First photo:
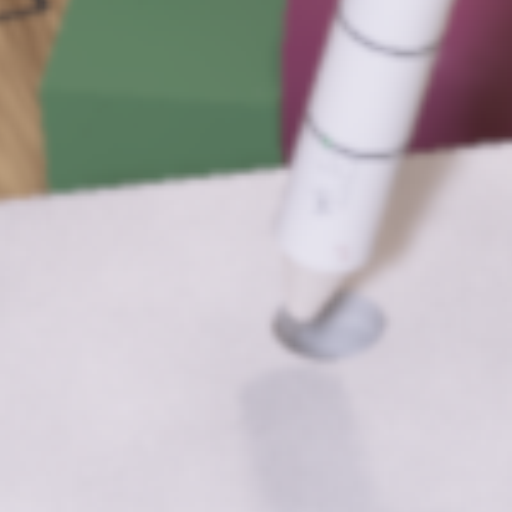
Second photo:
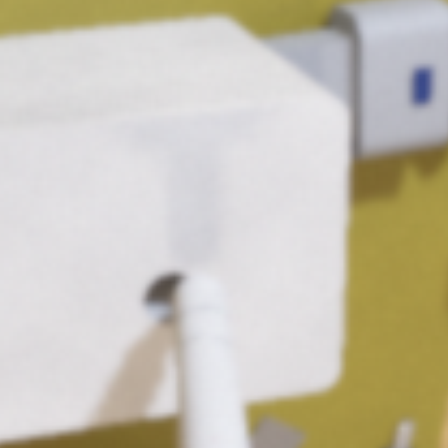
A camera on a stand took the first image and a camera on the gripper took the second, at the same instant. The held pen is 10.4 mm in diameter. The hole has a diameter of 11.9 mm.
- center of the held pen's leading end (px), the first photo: (294, 333)
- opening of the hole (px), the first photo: (329, 324)
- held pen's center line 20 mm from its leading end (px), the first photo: (339, 184)
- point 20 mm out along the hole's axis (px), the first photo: (321, 170)
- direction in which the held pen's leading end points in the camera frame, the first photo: [-0.27, 0.69, 0.67]
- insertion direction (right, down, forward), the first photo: [0.00, 0.72, 0.69]
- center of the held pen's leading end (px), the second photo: (197, 276)
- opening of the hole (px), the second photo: (170, 298)
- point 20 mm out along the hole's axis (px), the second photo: (200, 341)
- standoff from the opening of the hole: 4 mm
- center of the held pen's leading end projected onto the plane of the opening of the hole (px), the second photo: (190, 268)
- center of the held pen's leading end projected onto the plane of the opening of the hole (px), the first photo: (296, 366)

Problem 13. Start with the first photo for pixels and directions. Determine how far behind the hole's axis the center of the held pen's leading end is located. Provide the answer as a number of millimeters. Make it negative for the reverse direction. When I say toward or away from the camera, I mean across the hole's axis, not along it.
-7

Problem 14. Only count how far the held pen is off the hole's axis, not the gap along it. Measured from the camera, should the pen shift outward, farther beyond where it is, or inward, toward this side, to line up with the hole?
Outward

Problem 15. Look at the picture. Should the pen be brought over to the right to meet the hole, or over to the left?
right

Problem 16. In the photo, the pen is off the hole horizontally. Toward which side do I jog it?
The right side

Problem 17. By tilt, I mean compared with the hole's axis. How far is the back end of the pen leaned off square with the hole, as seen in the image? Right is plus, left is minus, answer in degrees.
16°

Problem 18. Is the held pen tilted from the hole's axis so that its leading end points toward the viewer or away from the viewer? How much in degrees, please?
2° away

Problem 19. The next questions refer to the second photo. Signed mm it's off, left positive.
-4 mm

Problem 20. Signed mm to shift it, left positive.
4 mm

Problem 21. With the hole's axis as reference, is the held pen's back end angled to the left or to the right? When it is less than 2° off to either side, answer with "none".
left

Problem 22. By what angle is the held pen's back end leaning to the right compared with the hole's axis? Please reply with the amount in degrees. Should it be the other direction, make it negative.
-15
